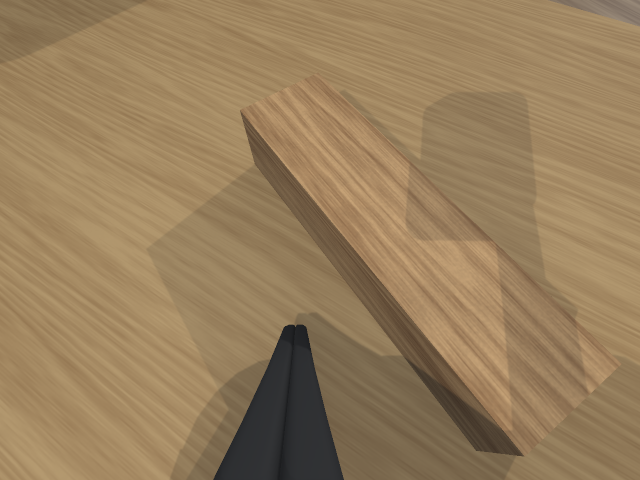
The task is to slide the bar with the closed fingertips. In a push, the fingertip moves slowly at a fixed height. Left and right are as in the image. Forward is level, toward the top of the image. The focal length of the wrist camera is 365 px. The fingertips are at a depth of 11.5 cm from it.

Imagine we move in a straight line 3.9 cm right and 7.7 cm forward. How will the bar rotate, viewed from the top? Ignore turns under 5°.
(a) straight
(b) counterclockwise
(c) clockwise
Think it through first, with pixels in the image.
The push goes from (296, 333) to (395, 145).
In the image, it goes mostly up.
The center of mass is at (386, 235). Projected to the push's height, it's at (382, 249).
The push's line passes left of the center of mass.
Pushing up, left of the center of mass, turns it clockwise.
Answer: c
